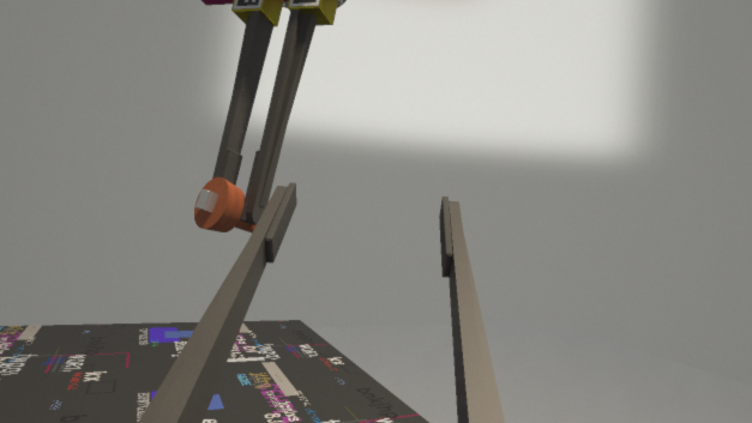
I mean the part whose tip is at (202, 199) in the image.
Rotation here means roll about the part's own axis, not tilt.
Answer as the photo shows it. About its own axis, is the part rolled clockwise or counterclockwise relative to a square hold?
Clockwise

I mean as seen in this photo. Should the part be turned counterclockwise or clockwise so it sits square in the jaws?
Counterclockwise
